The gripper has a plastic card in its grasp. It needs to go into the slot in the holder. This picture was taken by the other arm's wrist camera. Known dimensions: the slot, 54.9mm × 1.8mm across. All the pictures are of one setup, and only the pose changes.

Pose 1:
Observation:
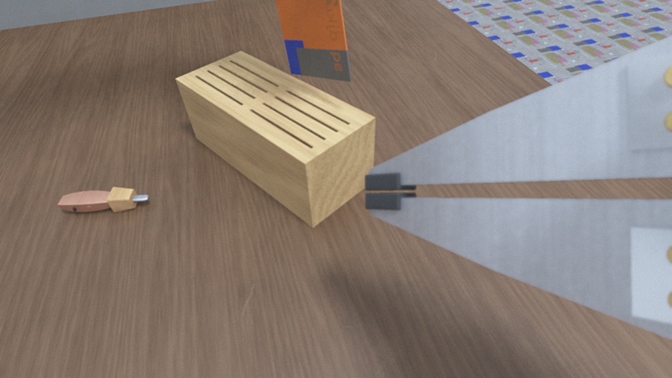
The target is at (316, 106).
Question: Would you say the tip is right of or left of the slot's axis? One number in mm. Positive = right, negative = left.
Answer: 3
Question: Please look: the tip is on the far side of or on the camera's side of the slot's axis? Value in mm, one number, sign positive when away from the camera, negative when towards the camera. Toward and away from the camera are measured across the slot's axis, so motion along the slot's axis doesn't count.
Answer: 6
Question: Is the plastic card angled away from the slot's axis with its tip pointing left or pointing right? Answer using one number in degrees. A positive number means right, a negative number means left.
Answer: 6
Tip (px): (319, 77)
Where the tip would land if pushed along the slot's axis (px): (320, 100)
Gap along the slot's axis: 15 mm

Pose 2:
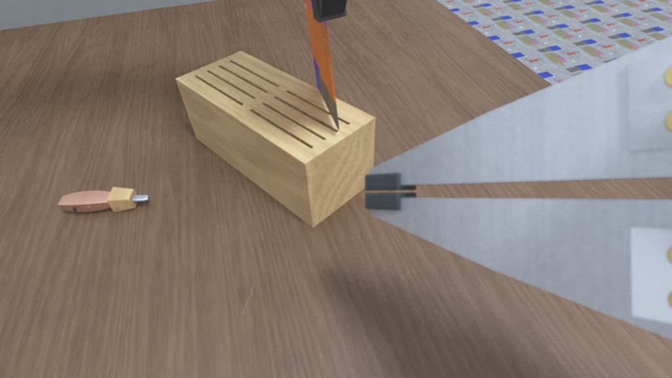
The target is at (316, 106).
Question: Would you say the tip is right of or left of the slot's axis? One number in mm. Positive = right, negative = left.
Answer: 7
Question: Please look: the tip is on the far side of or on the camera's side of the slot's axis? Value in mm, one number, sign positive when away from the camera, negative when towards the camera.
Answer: -7
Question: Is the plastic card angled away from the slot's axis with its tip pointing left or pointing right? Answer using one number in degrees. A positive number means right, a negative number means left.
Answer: 4
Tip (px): (327, 106)
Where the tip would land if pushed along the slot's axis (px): (327, 111)
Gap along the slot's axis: 3 mm

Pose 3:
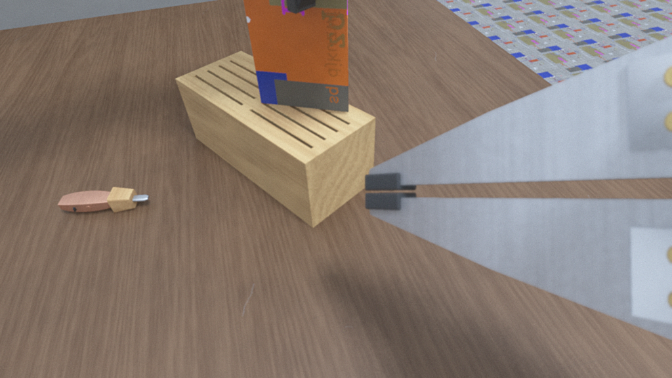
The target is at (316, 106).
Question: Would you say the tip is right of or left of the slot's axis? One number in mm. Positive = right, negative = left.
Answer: -7
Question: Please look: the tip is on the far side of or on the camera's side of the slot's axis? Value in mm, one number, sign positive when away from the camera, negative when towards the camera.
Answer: -3
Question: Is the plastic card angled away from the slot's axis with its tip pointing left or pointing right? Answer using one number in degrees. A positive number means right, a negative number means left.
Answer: -1
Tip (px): (304, 107)
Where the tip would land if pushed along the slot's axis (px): (304, 109)
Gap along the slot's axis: 2 mm

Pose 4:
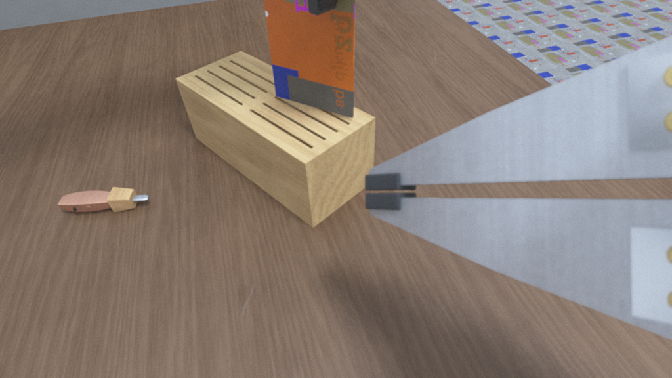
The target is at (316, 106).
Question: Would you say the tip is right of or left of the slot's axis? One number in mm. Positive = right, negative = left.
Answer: -2
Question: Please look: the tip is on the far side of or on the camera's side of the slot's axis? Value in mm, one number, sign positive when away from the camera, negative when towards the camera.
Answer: -3
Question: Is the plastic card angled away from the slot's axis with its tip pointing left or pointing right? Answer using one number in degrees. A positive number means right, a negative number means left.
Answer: -2
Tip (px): (313, 106)
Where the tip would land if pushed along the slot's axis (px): (313, 109)
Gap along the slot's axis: 2 mm

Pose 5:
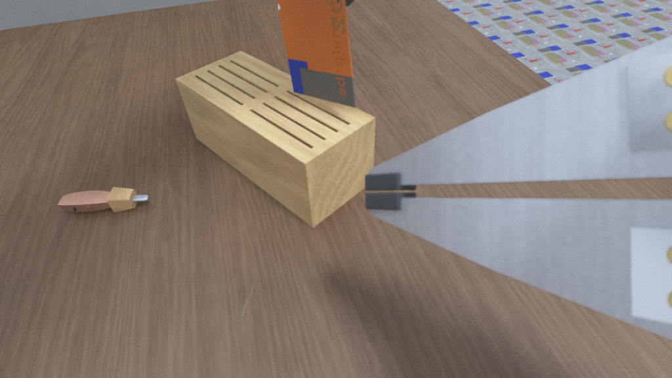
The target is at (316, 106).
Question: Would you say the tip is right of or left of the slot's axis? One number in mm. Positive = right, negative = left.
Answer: 4
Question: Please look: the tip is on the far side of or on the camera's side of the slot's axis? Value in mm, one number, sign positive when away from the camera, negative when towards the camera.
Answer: -5
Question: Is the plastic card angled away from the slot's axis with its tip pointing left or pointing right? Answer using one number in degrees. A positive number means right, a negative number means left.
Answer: 4
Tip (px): (322, 99)
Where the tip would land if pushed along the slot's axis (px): (323, 110)
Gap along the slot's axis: 7 mm

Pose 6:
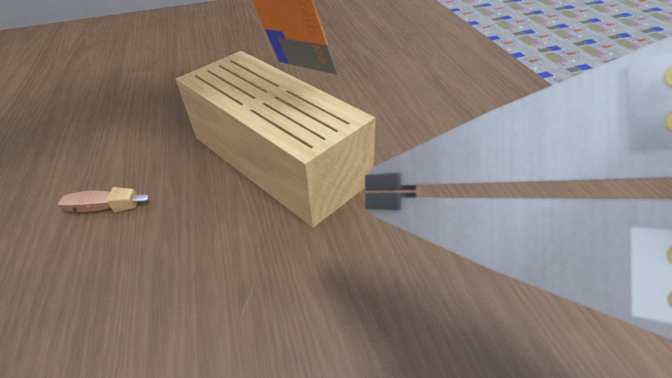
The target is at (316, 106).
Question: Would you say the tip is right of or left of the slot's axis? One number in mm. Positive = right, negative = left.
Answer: -4
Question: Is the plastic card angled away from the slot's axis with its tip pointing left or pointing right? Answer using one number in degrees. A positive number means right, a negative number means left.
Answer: 15
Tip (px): (306, 67)
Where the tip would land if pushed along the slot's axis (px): (310, 106)
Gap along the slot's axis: 25 mm

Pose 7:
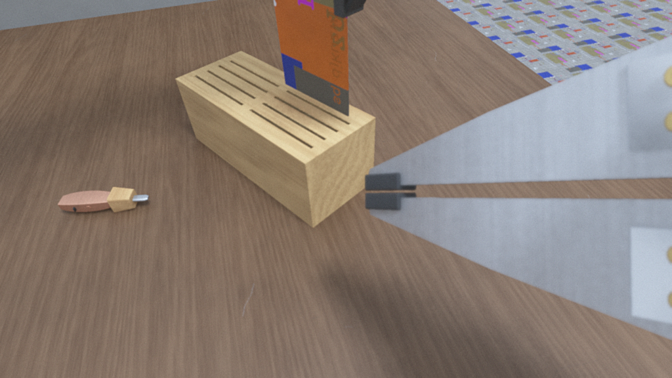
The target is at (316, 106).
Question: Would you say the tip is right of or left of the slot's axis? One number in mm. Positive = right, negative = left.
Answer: 0
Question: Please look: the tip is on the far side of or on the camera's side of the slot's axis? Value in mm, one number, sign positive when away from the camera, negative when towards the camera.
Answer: 0
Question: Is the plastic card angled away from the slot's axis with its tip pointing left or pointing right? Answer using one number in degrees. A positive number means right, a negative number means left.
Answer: 0
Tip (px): (315, 99)
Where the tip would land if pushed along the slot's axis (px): (316, 106)
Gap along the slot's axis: 5 mm

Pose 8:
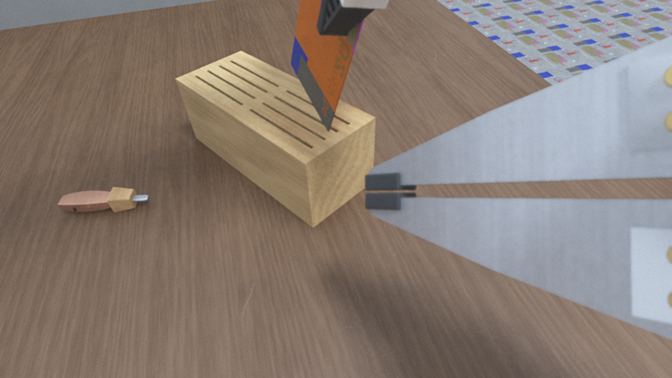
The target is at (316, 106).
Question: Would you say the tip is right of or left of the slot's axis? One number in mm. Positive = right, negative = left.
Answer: -4
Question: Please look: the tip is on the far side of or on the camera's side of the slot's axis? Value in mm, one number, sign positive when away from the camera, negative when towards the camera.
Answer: -3
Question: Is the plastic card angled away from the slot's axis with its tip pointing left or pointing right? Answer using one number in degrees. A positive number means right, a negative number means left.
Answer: -13
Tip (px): (308, 96)
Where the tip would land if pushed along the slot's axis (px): (310, 109)
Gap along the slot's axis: 9 mm
